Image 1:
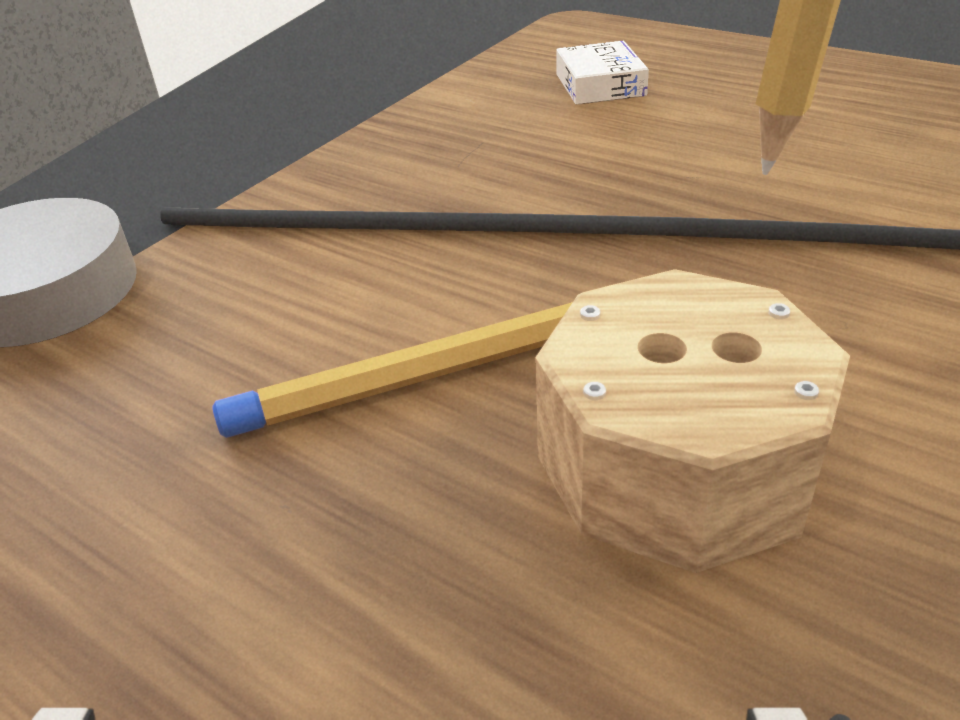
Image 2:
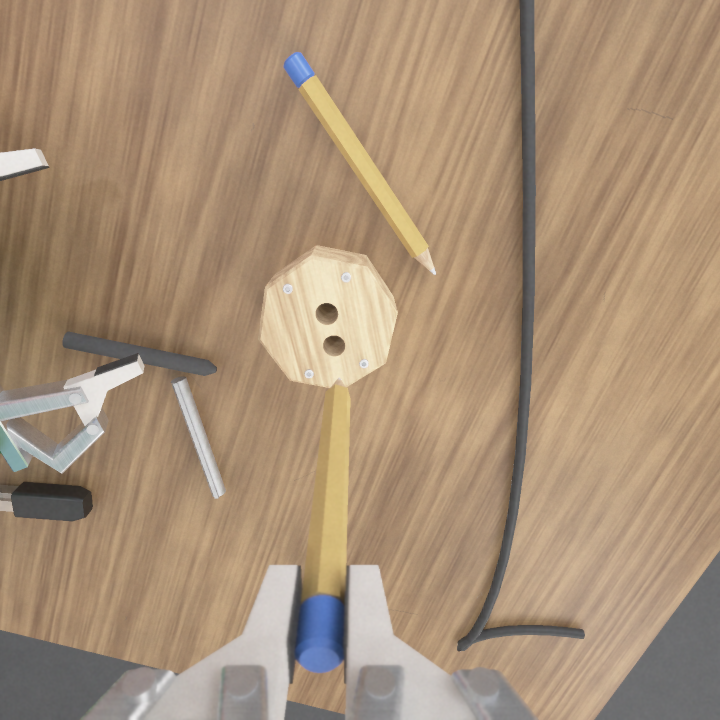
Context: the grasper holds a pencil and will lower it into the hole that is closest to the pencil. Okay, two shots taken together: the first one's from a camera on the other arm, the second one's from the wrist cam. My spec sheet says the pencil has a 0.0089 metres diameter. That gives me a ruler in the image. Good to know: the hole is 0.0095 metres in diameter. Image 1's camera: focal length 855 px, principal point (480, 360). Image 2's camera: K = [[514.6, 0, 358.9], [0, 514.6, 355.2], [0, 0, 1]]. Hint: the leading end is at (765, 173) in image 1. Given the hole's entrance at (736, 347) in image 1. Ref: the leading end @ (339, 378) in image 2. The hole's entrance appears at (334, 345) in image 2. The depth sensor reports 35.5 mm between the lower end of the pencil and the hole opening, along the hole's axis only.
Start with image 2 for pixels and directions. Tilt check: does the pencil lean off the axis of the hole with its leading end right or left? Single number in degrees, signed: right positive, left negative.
-1
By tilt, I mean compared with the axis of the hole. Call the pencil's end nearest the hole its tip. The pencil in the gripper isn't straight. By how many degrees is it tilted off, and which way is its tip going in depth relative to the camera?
5°, tip toward the camera
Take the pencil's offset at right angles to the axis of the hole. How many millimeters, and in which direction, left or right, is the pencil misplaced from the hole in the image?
3.5 mm, right
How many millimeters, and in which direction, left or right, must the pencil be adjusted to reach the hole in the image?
3.5 mm, left
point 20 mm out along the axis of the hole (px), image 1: (751, 260)
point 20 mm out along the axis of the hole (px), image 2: (331, 362)
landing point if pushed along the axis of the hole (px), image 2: (342, 346)
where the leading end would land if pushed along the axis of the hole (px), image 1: (737, 336)
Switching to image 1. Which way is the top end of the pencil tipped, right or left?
It's tipped right.
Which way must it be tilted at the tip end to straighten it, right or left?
right
